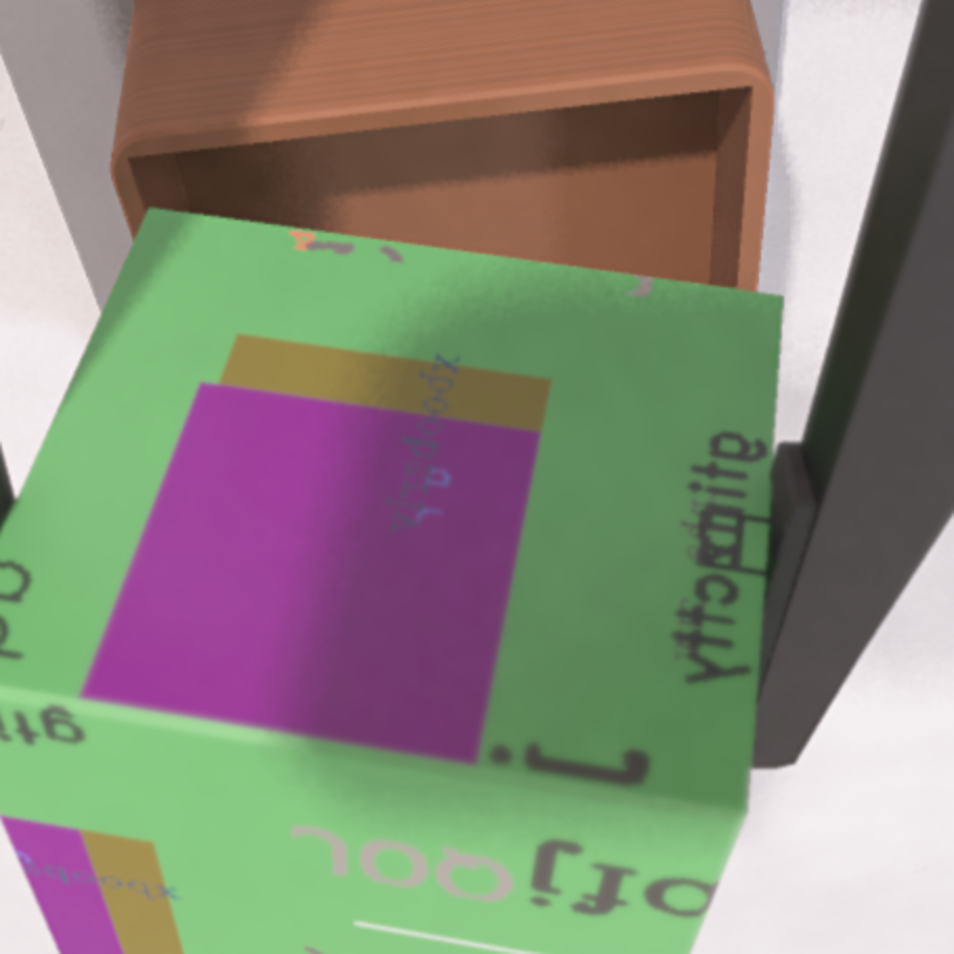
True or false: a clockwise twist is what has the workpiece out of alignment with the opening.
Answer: True

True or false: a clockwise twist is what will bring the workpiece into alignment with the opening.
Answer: False

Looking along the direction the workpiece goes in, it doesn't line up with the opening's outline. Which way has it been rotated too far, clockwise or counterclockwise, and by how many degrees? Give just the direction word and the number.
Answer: clockwise 8

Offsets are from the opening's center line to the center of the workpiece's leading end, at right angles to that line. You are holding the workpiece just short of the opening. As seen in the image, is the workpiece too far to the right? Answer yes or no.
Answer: No

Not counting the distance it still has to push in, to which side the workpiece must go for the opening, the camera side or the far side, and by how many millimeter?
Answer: To the camera side, 1 mm.

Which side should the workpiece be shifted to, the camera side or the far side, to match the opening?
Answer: The camera side, 1 mm.

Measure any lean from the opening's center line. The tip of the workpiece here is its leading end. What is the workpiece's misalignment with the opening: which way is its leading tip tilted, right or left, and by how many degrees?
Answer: Right, 12 degrees

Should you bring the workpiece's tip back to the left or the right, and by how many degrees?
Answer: The left, 12°
